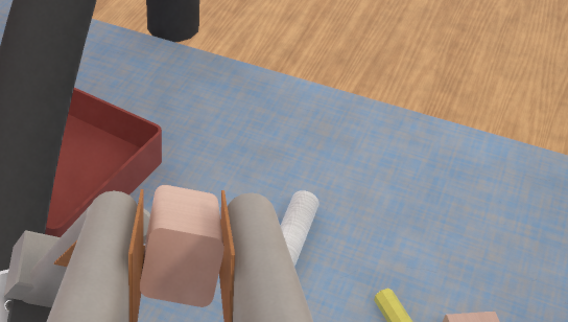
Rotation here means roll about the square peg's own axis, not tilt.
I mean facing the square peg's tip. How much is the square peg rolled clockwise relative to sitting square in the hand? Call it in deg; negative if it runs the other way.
-10
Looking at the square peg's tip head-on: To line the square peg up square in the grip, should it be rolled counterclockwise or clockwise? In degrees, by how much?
Clockwise, 10 degrees
